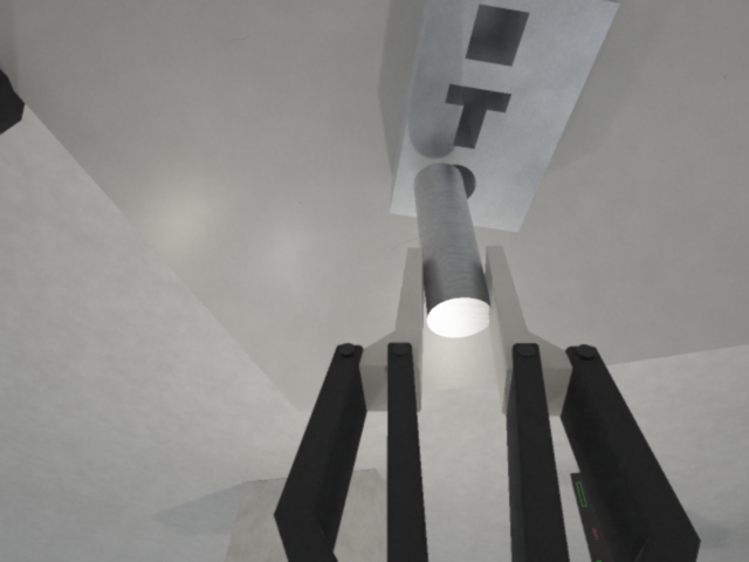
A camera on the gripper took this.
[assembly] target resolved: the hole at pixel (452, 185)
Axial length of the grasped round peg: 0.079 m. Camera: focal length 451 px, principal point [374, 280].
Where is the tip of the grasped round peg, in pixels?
[437, 183]

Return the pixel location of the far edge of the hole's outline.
[454, 204]

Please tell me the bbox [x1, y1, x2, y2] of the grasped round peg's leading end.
[413, 162, 462, 203]

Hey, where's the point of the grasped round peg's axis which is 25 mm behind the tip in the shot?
[443, 218]

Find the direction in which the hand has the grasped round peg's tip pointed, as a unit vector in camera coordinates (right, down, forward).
[-0.01, -0.75, 0.66]

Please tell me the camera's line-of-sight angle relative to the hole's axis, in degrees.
32

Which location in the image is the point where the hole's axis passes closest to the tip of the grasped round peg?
[454, 199]

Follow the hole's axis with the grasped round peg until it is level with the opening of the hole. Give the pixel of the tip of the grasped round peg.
[436, 169]

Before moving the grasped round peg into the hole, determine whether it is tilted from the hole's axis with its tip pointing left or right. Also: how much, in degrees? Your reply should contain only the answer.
3 degrees left

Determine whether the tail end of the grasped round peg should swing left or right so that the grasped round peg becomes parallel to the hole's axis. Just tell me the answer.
left

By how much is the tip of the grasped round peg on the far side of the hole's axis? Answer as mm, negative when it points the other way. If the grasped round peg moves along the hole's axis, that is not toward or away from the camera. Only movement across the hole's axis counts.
-10

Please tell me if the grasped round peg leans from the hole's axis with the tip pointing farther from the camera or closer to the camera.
closer

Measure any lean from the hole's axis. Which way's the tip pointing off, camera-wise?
Toward the camera.
